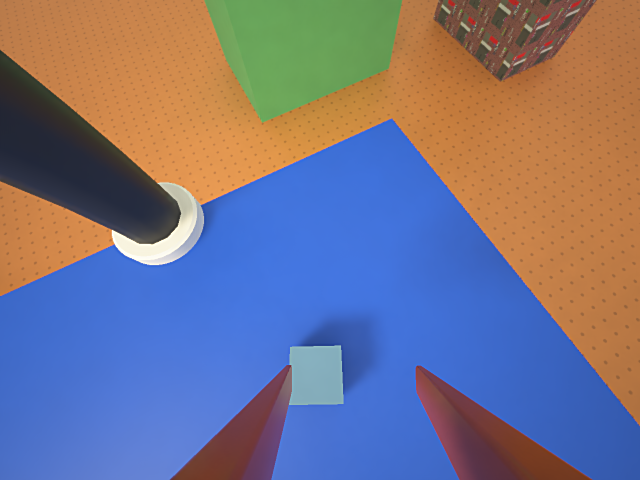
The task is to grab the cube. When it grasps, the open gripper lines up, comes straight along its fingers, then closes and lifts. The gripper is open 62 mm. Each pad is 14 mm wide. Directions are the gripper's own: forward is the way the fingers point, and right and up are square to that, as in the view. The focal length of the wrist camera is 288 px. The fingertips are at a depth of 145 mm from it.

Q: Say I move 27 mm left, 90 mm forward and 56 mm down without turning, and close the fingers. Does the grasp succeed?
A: Yes

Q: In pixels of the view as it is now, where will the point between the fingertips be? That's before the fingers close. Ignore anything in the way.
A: [313, 396]

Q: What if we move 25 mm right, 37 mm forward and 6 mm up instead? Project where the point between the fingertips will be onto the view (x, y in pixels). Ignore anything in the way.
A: [389, 341]

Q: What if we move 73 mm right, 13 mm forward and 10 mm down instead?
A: [487, 386]

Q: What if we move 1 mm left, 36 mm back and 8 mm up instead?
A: [357, 400]

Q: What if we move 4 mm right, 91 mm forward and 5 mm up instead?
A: [350, 320]

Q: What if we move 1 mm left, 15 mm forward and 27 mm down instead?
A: [350, 415]

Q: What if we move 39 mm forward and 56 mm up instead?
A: [347, 262]

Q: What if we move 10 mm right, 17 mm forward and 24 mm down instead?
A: [370, 407]
